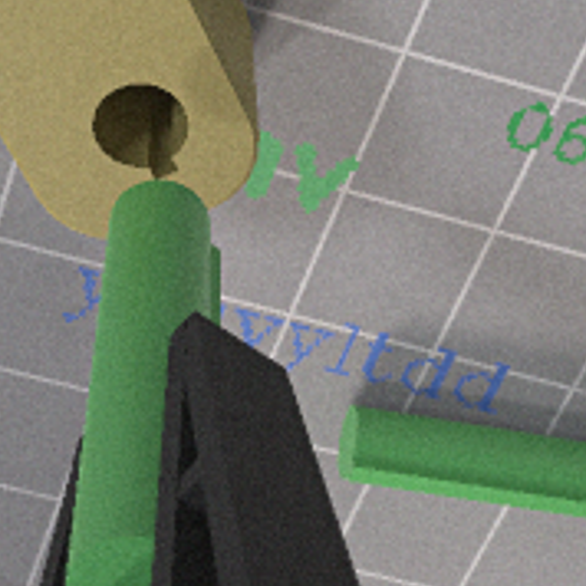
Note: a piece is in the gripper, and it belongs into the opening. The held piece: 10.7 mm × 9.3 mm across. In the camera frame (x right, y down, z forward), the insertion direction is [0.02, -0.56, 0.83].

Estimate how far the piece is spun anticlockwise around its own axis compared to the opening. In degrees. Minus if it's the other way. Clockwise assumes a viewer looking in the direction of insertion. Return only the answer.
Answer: 28.8
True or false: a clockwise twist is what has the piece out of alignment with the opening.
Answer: False
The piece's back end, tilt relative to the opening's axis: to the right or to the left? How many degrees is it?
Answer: Left, 1.4 degrees
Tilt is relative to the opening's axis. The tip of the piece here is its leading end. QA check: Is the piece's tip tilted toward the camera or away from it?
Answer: The tip is tilted 3.3° away from the camera.
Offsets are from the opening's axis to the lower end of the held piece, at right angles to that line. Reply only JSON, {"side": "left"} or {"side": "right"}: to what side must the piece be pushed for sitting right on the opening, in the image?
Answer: {"side": "left"}
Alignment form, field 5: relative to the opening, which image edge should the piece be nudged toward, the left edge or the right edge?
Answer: Left edge
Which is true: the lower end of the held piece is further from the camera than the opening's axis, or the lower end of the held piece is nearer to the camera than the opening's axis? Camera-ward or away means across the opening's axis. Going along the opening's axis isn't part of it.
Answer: Further
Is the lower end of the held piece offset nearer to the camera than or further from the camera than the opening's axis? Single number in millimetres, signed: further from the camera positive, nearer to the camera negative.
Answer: 1.5
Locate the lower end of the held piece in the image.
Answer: [159, 224]
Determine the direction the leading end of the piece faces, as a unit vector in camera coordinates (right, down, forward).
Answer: [0.04, -0.51, 0.86]
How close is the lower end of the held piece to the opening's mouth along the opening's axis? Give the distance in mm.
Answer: 15.5 mm
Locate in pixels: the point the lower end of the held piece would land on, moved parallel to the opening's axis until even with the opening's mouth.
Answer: [161, 139]
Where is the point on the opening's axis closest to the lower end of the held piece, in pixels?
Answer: [137, 210]
